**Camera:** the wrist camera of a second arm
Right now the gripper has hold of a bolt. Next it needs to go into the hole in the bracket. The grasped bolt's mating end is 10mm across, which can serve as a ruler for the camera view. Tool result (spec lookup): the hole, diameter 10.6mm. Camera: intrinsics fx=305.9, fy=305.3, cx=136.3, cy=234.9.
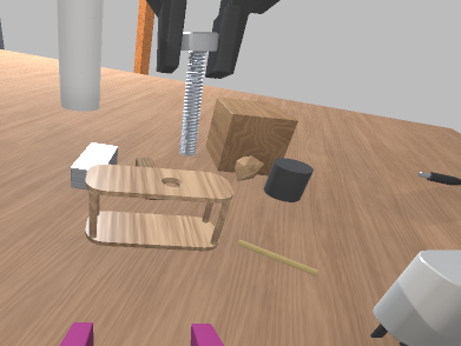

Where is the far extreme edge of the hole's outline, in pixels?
[172, 178]
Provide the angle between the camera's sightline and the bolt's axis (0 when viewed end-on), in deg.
73°
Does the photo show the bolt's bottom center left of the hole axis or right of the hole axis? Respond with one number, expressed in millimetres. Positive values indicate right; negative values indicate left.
+5.8
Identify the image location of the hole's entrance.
[172, 182]
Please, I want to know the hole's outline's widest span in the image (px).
17 px
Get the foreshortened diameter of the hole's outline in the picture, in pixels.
7 px
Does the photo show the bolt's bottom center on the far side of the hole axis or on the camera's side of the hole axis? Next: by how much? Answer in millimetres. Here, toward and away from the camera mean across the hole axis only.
Far side, 1.6 mm
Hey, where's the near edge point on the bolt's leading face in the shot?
[186, 155]
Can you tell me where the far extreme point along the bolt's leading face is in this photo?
[187, 151]
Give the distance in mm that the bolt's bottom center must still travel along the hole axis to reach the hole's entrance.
19.3 mm
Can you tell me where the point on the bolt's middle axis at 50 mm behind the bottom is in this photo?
[197, 56]
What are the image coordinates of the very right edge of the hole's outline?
[180, 183]
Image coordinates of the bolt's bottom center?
[187, 153]
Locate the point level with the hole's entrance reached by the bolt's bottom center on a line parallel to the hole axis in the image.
[181, 182]
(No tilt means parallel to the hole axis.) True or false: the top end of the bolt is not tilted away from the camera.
False
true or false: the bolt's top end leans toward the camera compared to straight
false
